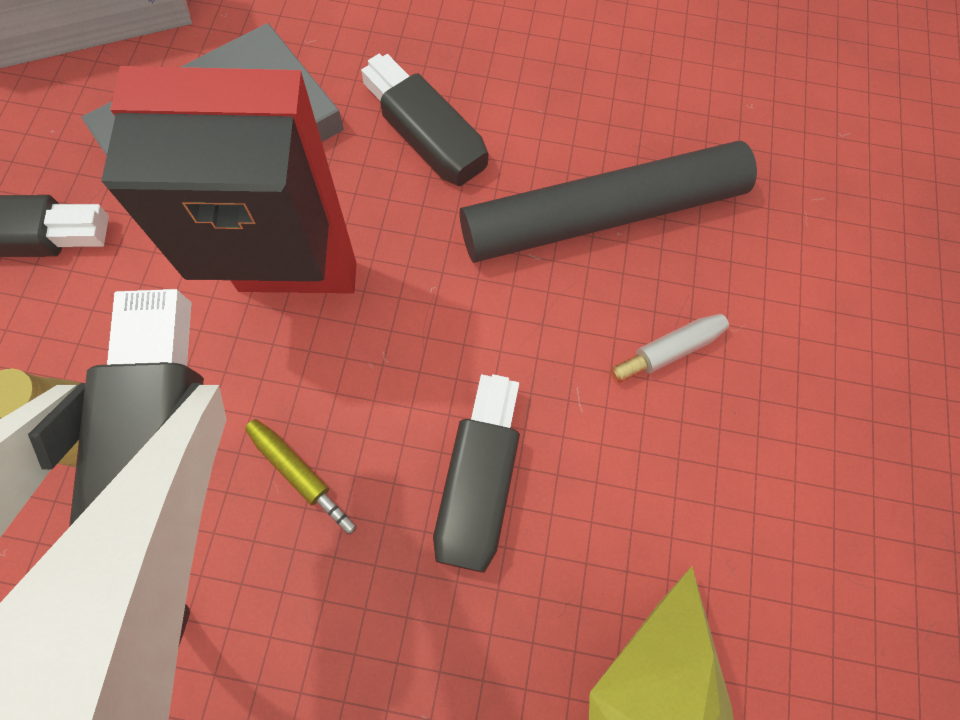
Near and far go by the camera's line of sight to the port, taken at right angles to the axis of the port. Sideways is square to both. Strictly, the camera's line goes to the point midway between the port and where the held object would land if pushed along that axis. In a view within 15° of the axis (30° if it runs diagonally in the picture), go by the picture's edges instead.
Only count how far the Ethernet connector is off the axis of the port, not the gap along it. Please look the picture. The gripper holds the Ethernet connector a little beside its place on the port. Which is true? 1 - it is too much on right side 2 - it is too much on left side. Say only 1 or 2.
2
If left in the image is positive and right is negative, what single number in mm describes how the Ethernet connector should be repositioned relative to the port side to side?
-9.4 mm
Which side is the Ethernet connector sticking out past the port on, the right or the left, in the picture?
left
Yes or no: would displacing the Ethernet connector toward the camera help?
No
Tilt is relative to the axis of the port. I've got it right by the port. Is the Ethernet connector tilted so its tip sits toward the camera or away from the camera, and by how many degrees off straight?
Tip toward the camera, 2.8°
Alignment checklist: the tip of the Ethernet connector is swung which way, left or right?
left
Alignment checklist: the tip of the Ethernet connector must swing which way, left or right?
right
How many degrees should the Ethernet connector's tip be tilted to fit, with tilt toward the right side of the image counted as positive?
4.1°
